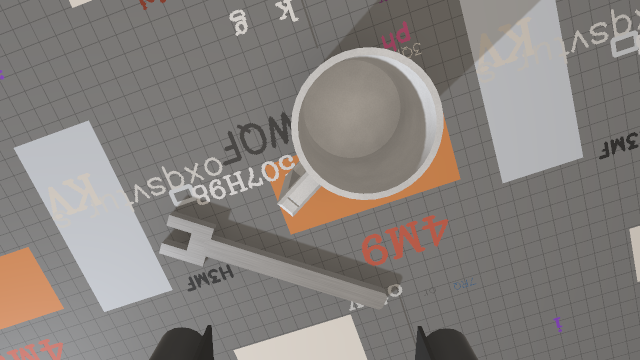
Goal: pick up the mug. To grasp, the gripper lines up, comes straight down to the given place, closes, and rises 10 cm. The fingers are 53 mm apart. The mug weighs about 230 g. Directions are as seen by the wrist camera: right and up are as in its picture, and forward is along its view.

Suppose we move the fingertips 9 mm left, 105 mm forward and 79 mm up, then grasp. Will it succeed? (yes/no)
yes

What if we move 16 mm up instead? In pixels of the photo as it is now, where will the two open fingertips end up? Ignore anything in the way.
[213, 293] and [414, 294]
